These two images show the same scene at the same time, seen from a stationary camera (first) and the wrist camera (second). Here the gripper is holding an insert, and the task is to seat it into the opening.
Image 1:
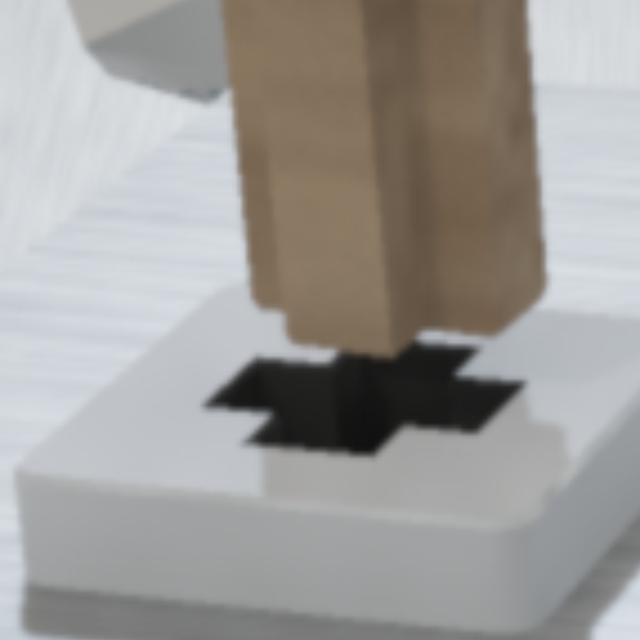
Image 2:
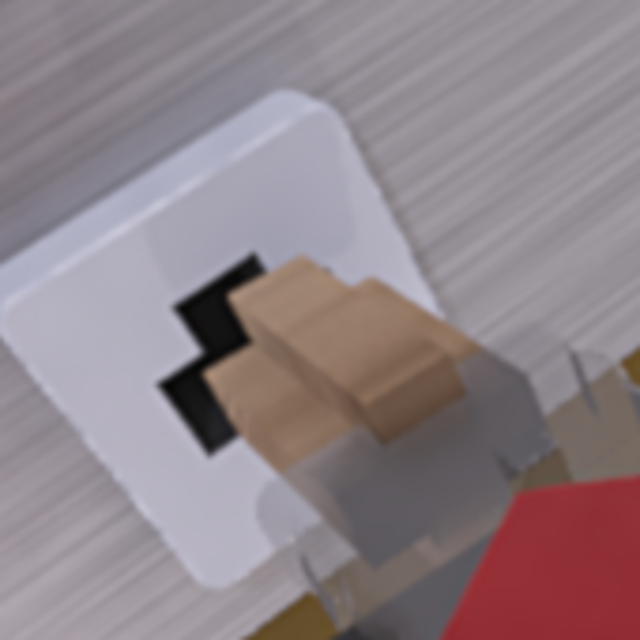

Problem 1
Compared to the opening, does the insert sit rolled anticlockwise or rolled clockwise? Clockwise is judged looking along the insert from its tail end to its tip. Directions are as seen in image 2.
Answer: Clockwise
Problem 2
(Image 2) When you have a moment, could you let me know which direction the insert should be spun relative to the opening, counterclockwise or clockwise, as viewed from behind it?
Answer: Counterclockwise
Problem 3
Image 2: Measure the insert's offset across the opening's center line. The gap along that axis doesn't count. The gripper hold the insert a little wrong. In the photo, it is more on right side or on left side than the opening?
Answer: Right side
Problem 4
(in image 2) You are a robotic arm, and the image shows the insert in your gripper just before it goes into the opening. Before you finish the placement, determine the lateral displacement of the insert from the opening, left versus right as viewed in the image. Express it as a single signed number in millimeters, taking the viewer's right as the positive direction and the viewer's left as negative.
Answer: +1.3 mm
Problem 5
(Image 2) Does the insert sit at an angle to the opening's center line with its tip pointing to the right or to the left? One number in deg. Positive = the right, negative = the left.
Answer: 0.0
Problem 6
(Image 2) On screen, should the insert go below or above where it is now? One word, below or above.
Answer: below
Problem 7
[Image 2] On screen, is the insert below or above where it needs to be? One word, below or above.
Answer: above
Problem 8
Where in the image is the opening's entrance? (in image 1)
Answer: (364, 394)
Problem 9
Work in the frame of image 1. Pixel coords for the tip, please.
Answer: (400, 304)
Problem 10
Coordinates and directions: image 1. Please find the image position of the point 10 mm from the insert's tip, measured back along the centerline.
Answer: (384, 119)
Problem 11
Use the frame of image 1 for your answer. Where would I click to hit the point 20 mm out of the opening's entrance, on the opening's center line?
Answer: (331, 22)
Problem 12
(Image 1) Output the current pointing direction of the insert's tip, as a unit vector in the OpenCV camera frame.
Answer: [0.01, 0.87, 0.49]
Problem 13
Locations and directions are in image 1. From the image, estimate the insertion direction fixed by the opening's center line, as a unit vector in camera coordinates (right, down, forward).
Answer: [0.01, 0.87, 0.49]
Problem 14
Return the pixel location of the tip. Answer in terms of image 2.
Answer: (305, 356)
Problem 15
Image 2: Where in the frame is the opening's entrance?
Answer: (268, 363)
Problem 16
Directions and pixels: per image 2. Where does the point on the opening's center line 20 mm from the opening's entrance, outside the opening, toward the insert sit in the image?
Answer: (382, 461)
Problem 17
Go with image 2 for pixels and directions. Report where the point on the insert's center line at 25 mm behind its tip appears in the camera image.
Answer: (469, 486)
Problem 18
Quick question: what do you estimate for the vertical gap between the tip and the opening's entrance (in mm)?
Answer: 4.7 mm
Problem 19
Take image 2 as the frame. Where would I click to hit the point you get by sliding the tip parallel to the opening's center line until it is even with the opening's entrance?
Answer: (281, 336)
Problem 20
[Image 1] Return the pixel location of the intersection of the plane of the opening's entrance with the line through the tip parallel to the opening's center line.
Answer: (408, 389)
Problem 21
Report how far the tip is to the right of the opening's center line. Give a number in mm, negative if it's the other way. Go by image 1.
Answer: 2.2
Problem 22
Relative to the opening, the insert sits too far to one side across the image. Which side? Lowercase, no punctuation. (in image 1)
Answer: right
